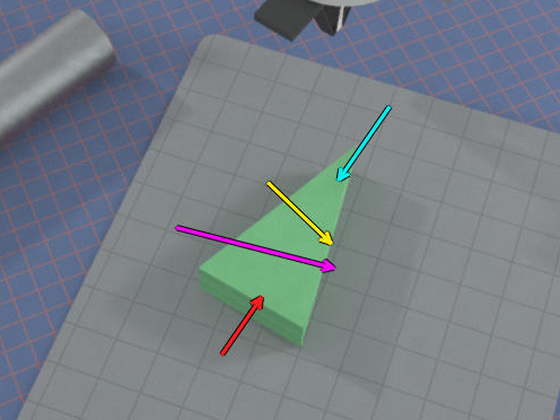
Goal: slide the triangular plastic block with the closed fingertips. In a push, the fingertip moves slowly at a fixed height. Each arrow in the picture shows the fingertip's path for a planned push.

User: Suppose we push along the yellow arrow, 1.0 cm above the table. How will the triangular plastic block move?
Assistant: It slides, and turns clockwise by about 35° (seen from above).
